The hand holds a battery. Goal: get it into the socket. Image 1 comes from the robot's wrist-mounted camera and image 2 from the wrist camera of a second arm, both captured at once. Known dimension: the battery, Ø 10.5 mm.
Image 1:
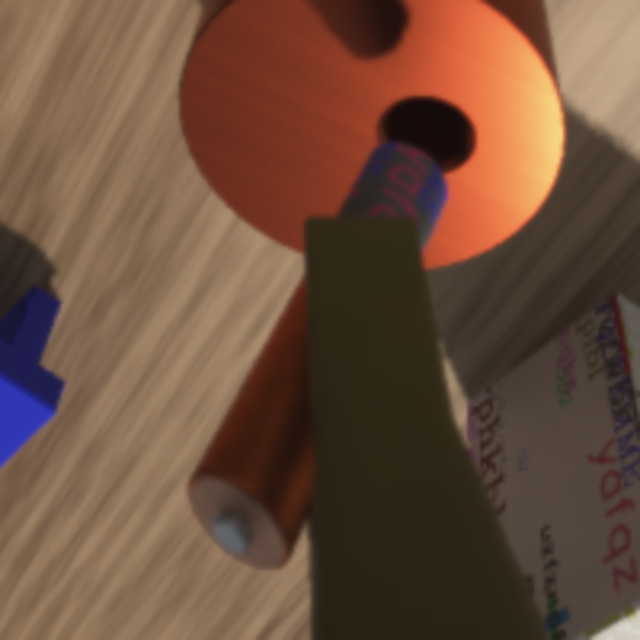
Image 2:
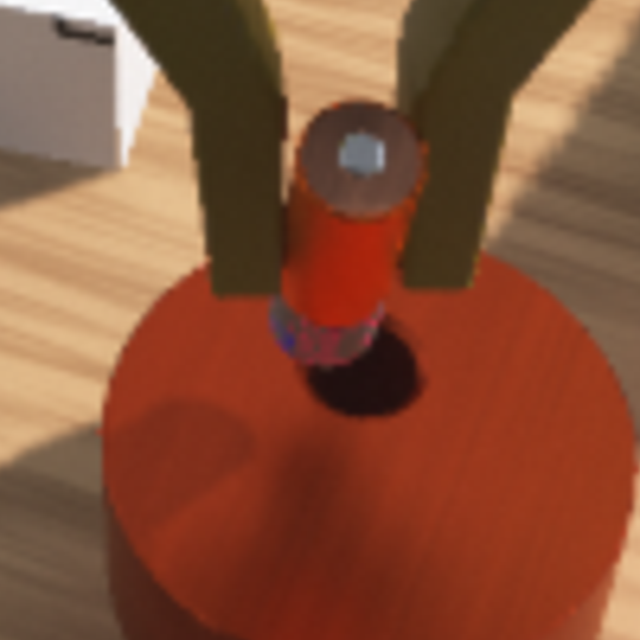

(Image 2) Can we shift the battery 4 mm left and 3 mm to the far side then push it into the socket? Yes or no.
No. That move goes the wrong way. Swing the battery's tail end 3° left and 19° to the far side, pivoting on its tip. Shift the battery 4 mm right and 3 mm to the far side. Then guide it straight in.

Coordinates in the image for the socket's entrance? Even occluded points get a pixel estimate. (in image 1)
[426, 136]

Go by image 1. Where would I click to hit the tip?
[408, 176]

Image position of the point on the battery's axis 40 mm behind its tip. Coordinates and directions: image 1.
[257, 481]

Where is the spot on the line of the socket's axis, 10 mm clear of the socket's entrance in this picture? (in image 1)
[426, 194]

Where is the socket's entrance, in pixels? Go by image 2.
[362, 363]

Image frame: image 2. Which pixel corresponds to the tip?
[322, 314]

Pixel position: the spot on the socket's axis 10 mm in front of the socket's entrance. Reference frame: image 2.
[368, 305]

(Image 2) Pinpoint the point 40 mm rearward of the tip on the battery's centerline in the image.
[356, 175]

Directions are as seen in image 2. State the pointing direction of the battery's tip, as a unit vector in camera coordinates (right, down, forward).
[0.04, 0.40, 0.91]

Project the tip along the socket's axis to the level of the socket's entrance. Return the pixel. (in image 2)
[317, 385]

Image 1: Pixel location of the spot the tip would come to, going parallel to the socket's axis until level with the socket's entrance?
[409, 105]

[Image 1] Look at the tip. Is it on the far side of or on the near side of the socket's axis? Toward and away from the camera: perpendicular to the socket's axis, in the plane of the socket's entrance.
near side

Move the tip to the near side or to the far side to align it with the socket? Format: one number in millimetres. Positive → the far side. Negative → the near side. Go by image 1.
5
